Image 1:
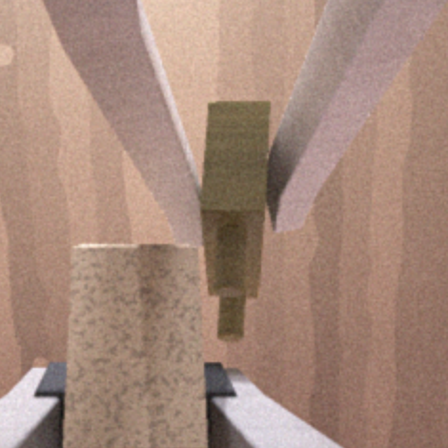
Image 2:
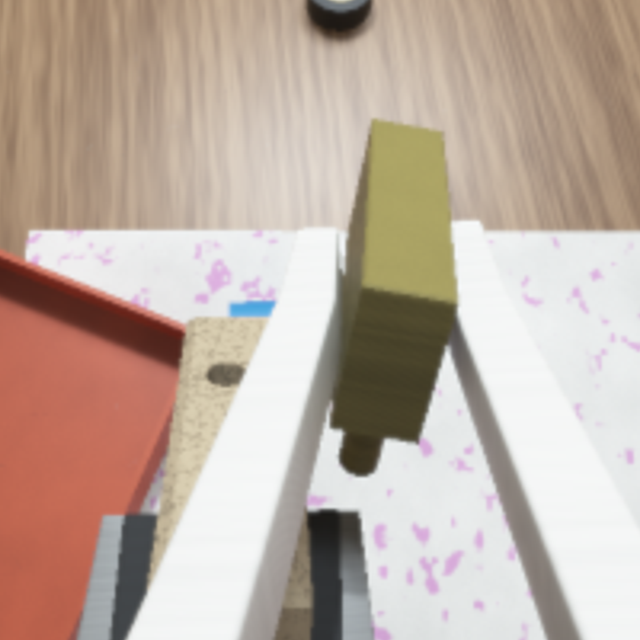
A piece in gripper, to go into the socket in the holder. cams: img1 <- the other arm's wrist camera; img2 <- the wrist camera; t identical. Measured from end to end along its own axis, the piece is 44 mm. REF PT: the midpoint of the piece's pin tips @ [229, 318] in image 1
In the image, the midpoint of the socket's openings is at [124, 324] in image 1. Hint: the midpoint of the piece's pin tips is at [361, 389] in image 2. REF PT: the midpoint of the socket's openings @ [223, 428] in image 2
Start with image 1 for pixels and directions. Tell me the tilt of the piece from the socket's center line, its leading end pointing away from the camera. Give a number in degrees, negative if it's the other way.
9
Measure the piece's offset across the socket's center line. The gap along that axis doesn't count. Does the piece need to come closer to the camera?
Yes.
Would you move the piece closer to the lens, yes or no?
Yes
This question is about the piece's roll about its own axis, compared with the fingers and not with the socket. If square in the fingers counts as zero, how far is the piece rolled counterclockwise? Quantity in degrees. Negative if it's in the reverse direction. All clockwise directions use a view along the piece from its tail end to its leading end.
-2
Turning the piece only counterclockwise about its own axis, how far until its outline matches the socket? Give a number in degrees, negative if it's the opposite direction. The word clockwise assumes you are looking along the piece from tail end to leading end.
7
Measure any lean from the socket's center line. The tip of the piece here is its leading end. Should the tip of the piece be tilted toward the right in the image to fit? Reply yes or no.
yes
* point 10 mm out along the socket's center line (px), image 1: [124, 288]
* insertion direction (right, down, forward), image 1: [0.00, 0.90, -0.44]
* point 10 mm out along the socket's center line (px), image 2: [224, 381]
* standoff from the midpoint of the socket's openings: 4.5 mm
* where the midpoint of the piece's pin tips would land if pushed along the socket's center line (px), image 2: [359, 410]
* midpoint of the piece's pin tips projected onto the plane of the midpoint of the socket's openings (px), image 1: [230, 334]
